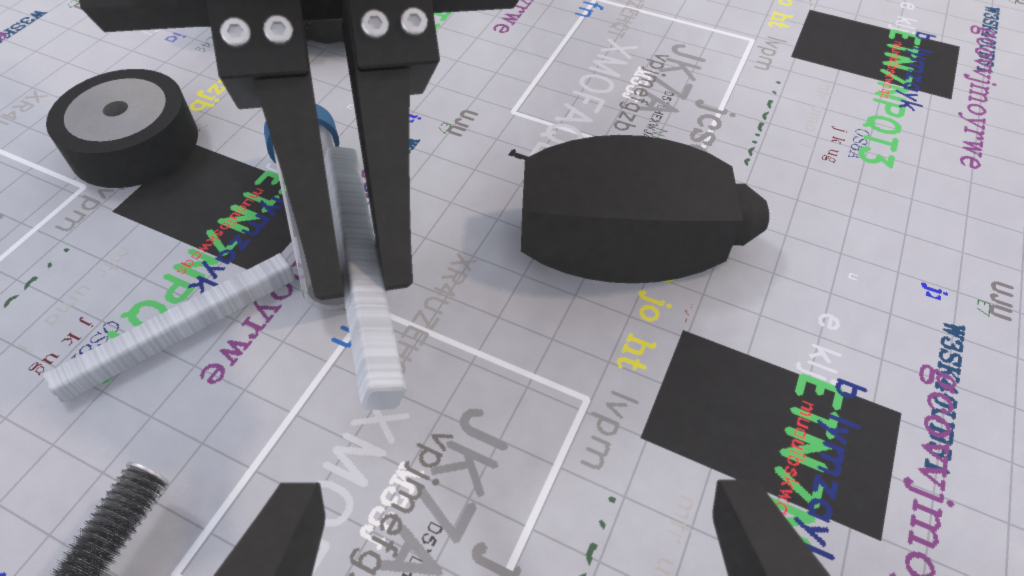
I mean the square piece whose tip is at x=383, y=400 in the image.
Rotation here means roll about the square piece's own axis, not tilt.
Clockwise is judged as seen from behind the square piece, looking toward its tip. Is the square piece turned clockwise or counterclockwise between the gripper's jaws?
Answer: counterclockwise
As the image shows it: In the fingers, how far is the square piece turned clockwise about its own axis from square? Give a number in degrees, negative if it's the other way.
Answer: 17
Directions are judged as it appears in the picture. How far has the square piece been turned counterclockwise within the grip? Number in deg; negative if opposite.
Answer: -17
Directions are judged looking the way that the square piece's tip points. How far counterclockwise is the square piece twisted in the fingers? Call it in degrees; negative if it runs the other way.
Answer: 17
